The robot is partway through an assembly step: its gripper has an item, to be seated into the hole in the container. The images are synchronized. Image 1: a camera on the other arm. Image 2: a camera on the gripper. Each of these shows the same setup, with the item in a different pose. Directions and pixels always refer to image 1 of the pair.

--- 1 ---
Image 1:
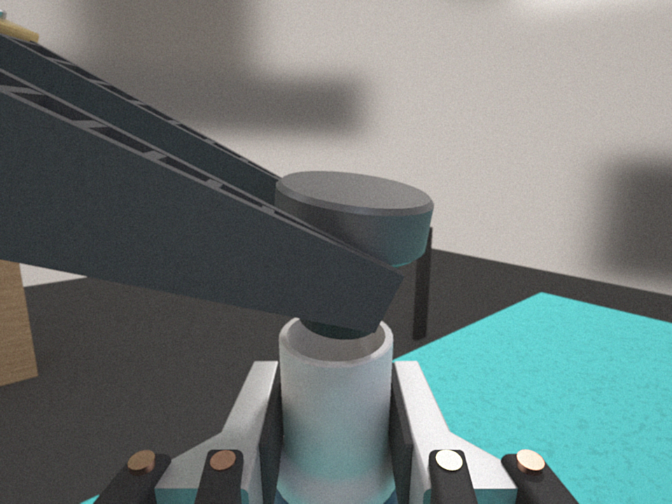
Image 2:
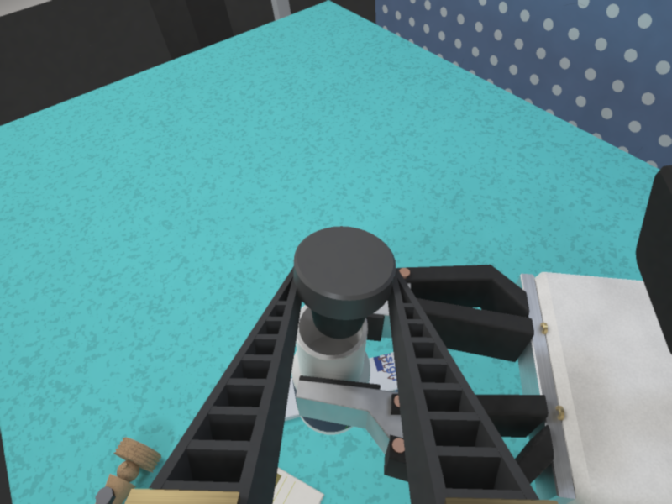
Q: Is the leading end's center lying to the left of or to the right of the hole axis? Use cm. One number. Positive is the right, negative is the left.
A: 0.0

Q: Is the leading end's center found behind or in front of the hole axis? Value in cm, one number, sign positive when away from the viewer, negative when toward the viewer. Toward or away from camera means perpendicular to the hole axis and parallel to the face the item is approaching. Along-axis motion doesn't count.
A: -0.3

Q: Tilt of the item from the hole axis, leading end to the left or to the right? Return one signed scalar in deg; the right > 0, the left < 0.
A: -7

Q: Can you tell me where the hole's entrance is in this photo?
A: (336, 333)

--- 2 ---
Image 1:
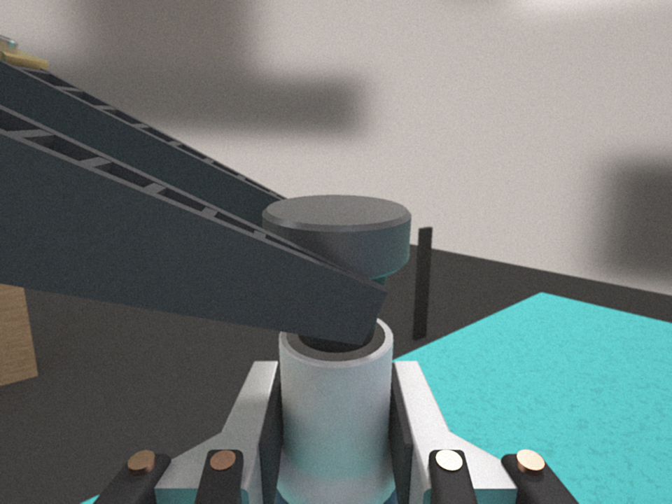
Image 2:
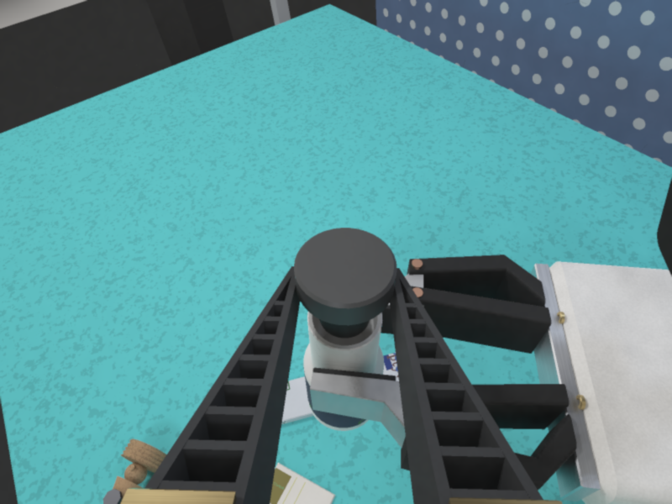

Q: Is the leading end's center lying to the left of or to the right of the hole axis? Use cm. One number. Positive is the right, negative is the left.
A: 0.0

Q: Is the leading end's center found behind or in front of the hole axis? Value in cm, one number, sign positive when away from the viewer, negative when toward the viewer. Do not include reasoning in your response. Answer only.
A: 0.0

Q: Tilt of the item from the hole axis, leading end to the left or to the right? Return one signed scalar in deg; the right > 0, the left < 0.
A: -1

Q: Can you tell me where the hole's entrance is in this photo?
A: (336, 333)

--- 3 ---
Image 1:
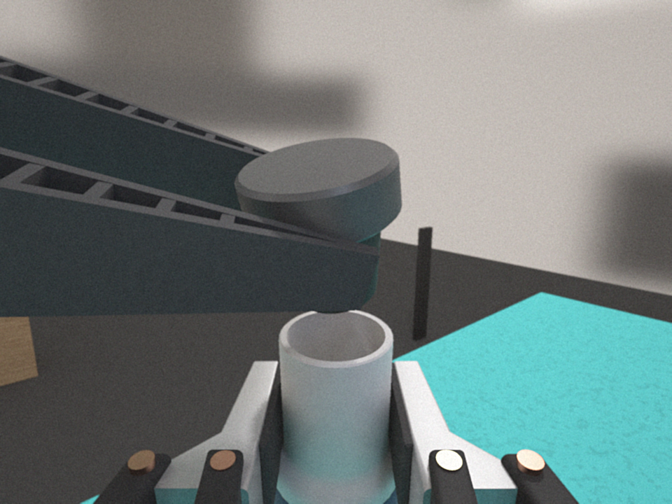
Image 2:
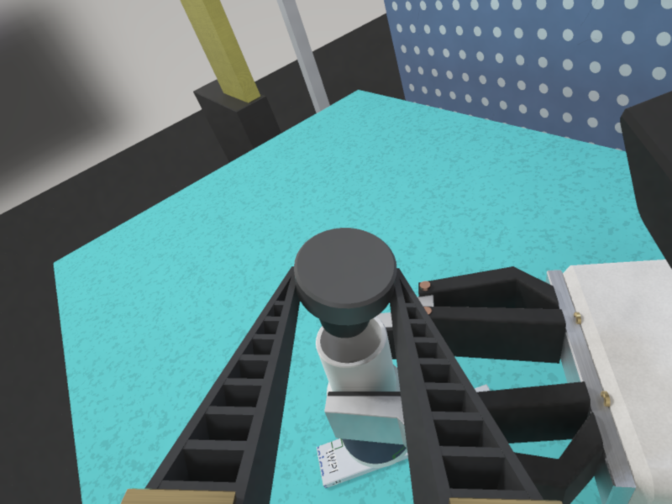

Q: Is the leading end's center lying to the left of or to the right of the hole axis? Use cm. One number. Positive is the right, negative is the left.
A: 0.0

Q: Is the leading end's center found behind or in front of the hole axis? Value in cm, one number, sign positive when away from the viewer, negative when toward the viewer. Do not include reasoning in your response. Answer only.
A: 0.0

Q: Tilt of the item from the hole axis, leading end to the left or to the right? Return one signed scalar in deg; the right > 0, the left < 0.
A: 8

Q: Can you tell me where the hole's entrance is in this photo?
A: (336, 333)

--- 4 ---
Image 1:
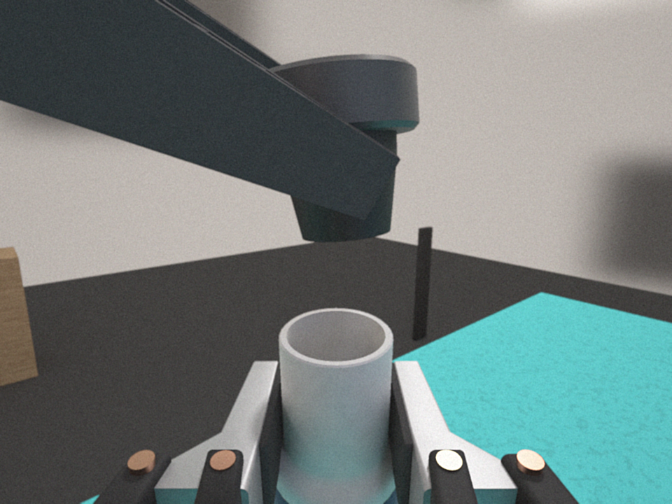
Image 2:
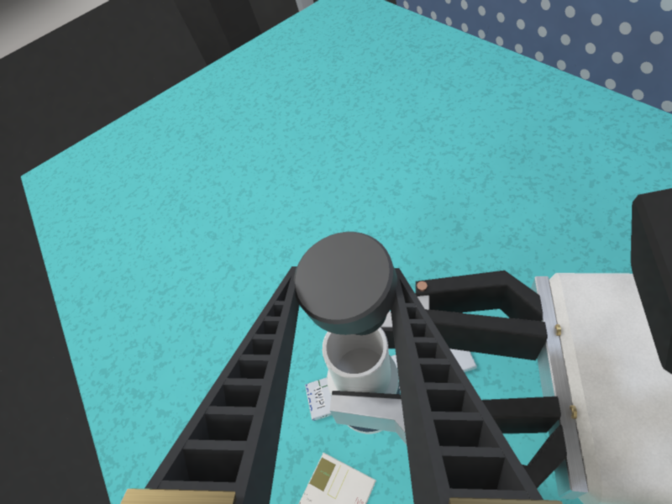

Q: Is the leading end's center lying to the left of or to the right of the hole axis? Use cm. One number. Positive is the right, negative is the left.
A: 0.2

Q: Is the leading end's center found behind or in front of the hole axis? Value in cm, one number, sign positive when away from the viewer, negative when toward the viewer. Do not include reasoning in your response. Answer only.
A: -0.6

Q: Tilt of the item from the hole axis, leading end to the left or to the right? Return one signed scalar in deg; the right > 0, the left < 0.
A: 6

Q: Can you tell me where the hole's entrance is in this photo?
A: (336, 333)
